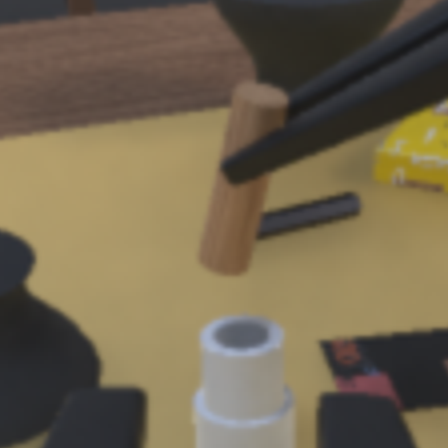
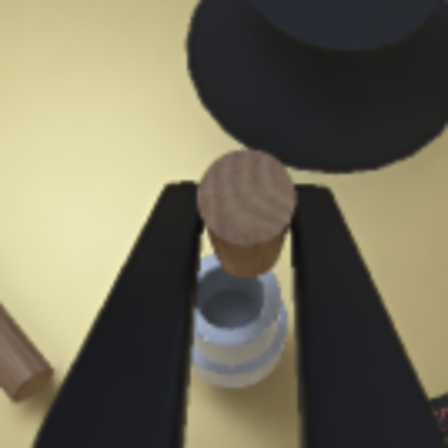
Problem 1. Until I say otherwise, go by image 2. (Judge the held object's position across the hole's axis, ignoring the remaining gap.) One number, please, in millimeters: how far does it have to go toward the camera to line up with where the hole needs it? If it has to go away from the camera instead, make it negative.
+4.0 mm

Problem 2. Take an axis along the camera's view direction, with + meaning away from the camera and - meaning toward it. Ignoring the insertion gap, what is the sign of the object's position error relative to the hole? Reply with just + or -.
+

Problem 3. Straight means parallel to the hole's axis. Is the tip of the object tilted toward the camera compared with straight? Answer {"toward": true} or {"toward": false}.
{"toward": false}

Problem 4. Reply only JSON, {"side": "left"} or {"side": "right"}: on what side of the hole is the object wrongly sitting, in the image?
{"side": "right"}
